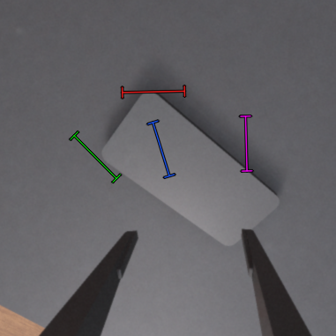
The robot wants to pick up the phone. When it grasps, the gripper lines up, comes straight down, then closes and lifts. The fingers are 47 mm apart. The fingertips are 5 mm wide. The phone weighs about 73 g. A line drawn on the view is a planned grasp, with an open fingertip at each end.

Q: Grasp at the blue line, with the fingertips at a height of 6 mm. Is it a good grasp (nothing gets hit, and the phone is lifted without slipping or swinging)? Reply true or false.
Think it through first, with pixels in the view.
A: Open fingertips: (152, 122) and (169, 175)
Way in: a finger hits the phone at (166, 177).
Answer: false
